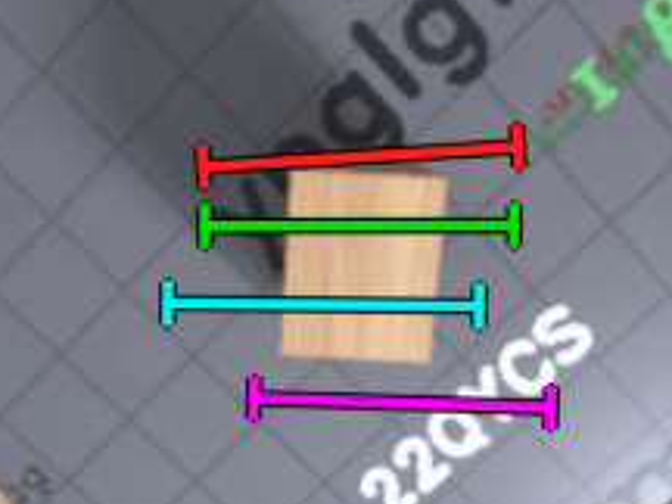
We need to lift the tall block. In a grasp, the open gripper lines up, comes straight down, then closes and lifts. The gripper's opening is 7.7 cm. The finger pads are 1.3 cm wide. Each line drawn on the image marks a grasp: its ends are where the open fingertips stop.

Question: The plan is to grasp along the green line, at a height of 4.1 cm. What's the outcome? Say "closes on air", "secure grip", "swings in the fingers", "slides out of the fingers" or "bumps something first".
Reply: secure grip
